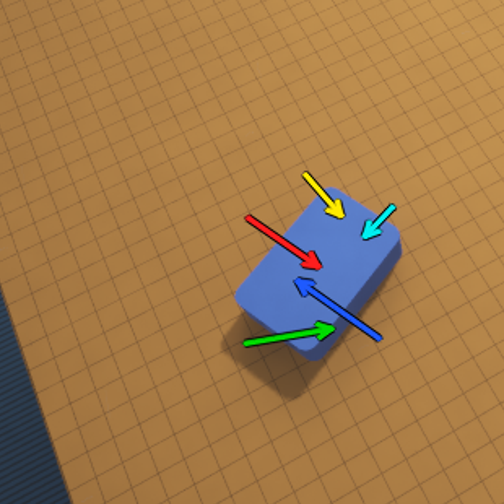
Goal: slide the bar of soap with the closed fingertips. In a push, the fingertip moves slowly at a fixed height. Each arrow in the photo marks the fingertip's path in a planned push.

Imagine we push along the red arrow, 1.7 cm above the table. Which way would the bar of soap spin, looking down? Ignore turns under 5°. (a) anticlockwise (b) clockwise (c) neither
c
